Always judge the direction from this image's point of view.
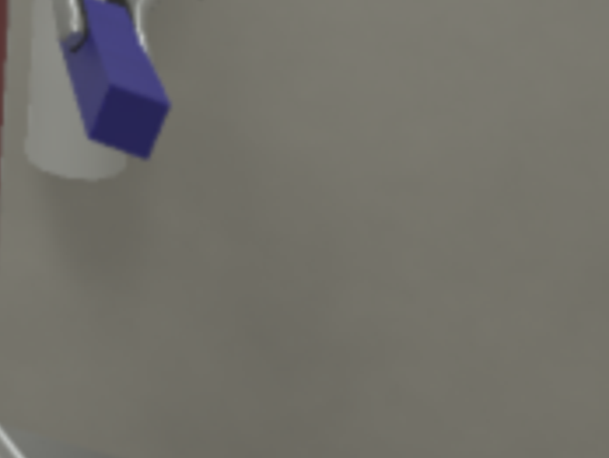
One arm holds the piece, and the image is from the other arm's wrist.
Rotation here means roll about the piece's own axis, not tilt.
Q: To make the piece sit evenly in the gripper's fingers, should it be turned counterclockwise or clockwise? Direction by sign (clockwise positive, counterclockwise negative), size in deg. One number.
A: 17
